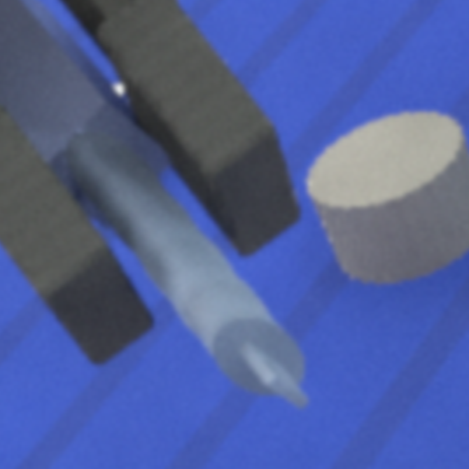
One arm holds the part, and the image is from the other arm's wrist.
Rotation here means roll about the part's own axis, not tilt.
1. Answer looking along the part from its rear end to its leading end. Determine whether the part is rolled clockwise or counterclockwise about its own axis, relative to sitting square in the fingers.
Clockwise
